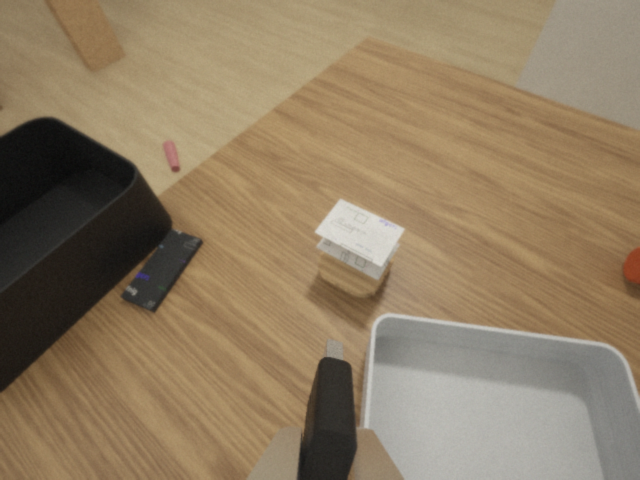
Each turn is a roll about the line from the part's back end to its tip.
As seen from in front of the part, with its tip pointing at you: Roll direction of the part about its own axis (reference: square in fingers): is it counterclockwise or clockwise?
Counterclockwise
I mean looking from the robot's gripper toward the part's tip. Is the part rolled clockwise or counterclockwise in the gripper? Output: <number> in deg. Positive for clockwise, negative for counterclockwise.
14
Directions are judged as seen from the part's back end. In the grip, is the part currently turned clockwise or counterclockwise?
Clockwise
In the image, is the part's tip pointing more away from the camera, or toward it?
Away
